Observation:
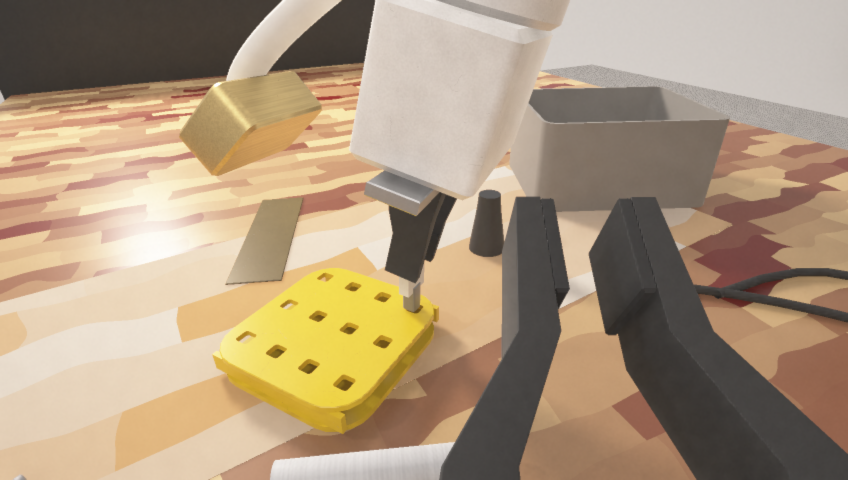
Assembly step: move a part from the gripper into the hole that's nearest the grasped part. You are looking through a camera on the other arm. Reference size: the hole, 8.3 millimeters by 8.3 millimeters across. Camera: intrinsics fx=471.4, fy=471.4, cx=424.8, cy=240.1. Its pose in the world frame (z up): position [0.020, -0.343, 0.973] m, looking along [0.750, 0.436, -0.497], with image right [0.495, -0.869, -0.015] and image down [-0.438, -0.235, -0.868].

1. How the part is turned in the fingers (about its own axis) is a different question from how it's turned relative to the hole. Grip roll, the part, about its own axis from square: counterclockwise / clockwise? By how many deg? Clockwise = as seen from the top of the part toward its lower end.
Can't tell exactly from this view: somewhere between 27° clockwise and 1° counterclockwise. A closer look or another angle would help.
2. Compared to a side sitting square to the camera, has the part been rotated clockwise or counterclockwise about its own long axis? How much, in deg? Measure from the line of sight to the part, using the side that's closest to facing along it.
Can't tell exactly from this view: probably between 43° clockwise and 15° clockwise. I'd look again from closer, or from another side.
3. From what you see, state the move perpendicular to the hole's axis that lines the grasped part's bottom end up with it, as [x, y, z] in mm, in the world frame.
[0.7, -1.3, 0.0]
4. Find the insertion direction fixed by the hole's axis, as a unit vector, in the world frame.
[0.00, 0.00, -1.00]
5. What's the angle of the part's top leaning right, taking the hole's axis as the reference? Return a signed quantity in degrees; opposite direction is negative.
+2
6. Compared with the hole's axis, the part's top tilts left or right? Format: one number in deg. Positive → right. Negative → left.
+2
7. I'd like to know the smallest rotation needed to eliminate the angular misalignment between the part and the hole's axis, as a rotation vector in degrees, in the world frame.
[-2, 0, 0]
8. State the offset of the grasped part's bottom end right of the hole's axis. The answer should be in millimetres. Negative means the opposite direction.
-2
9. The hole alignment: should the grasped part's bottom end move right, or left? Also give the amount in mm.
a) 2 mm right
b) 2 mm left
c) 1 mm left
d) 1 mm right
a
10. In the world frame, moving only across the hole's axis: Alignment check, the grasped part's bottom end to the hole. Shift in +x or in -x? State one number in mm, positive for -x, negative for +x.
-1
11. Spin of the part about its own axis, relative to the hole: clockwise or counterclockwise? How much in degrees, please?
Can't tell exactly from this view: probably between 5° clockwise and 23° counterclockwise. I'd look again from closer, or from another side.
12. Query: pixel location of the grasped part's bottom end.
(411, 306)
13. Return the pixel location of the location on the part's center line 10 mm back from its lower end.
(411, 292)
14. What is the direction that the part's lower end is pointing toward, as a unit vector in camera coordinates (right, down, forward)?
[-0.02, 0.86, 0.51]
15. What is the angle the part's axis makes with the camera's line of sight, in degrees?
51
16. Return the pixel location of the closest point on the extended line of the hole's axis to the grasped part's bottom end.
(414, 306)
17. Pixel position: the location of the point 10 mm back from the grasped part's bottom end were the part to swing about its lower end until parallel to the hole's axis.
(411, 292)
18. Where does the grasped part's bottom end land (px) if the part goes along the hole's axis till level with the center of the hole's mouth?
(411, 308)
